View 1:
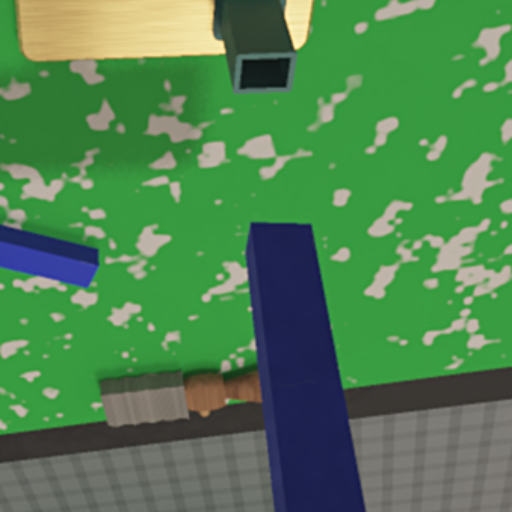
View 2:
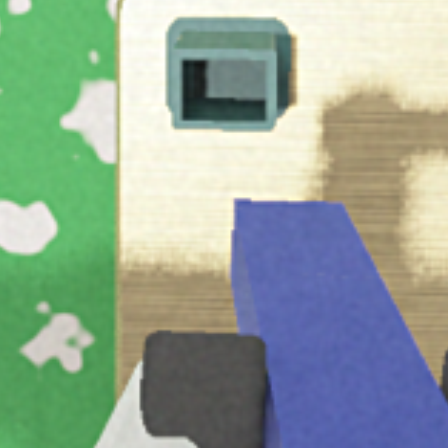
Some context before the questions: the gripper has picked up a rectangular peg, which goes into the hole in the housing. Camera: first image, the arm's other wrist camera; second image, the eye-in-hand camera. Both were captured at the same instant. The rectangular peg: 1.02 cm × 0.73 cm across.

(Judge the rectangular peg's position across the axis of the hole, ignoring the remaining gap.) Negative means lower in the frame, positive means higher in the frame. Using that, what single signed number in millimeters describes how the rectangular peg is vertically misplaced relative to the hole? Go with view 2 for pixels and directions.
-7.0 mm

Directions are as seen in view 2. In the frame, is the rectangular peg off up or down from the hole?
down

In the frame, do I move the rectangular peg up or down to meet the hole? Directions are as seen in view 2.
up

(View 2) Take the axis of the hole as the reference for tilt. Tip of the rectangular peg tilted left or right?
Left

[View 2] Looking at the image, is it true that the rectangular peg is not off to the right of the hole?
No

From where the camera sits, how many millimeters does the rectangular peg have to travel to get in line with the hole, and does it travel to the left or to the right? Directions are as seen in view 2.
7.1 mm, to the left

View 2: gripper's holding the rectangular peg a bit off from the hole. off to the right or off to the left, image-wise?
to the right
